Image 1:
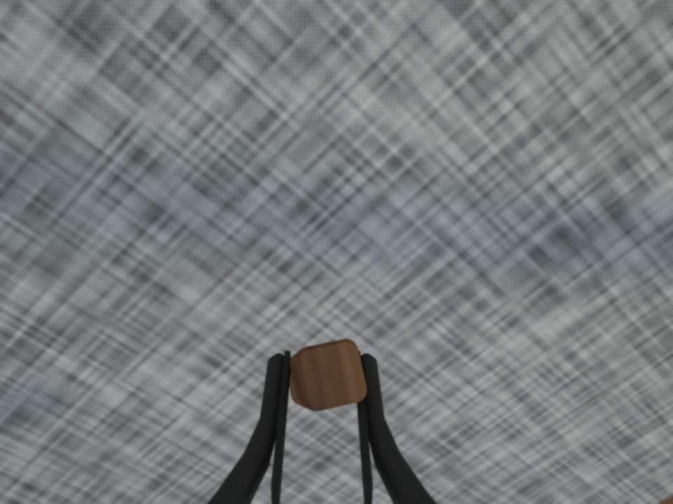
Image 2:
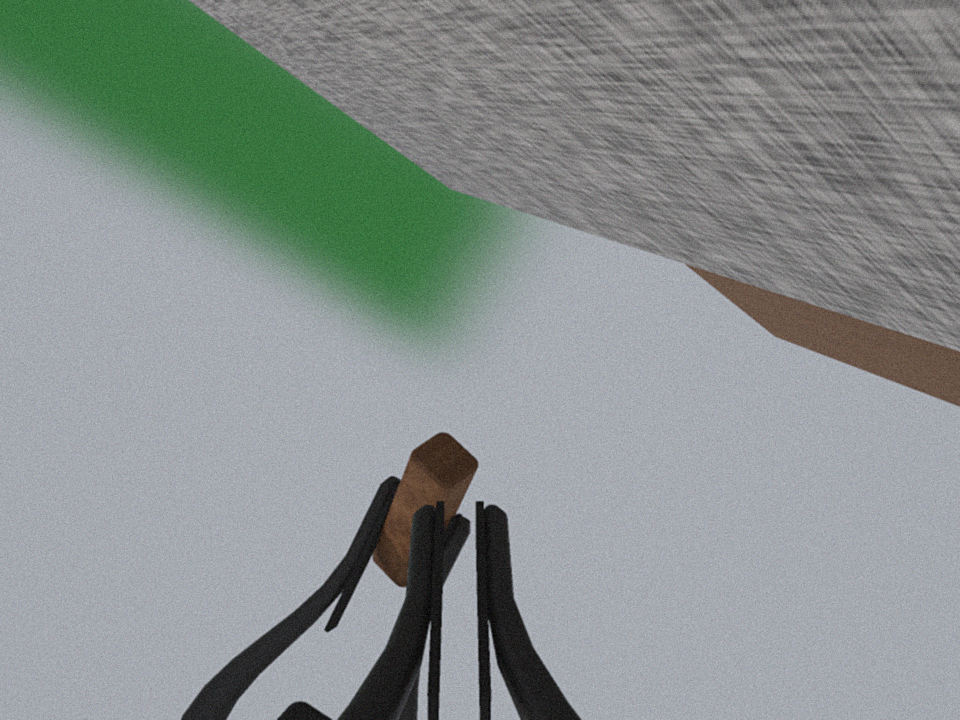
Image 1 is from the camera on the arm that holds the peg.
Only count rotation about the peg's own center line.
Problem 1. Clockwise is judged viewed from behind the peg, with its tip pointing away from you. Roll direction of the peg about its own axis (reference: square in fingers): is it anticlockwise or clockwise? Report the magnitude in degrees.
12° anticlockwise
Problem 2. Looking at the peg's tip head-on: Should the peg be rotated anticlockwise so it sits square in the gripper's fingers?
Yes
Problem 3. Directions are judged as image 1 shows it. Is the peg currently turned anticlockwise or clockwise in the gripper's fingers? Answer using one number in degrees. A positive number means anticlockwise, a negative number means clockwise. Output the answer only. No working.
12
